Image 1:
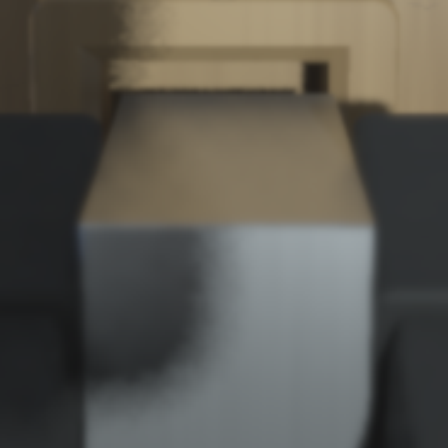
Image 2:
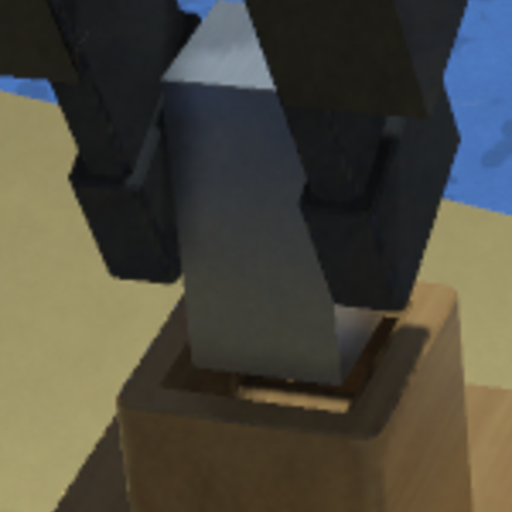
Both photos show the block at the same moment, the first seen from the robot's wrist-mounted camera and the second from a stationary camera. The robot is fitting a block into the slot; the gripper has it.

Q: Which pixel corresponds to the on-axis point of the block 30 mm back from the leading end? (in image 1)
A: (227, 319)
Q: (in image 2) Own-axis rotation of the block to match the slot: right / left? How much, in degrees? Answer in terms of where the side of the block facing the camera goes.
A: 0 degrees
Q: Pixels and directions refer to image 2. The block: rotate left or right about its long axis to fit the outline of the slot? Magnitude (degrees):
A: 0 degrees
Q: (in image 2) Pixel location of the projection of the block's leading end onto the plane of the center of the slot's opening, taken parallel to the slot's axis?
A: (294, 350)
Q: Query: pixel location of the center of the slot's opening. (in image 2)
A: (287, 343)
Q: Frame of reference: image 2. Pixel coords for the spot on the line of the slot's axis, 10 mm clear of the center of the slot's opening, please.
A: (280, 269)
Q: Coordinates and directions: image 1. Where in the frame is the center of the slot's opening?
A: (214, 175)
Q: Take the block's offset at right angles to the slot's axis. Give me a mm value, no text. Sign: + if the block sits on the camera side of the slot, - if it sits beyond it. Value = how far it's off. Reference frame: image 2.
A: 1.4
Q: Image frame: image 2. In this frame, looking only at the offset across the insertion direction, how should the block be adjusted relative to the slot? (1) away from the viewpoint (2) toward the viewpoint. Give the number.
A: 1
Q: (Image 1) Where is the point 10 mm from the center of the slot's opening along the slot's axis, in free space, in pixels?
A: (213, 209)
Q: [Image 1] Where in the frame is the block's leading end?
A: (228, 194)
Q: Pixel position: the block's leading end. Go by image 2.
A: (293, 334)
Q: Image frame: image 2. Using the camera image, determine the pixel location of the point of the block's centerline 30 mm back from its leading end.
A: (270, 105)
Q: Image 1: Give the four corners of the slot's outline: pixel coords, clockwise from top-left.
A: (98, 64), (330, 64), (327, 284), (102, 284)
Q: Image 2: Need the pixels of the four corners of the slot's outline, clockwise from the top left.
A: (235, 287), (398, 306), (341, 403), (176, 381)
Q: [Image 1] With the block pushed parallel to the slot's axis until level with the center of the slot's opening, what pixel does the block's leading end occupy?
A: (228, 187)
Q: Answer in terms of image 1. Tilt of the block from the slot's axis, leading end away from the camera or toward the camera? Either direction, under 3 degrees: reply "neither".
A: neither
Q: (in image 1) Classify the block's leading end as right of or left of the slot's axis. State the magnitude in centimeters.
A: Right, 0.12 cm
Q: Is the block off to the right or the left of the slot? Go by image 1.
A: It's off to the right.
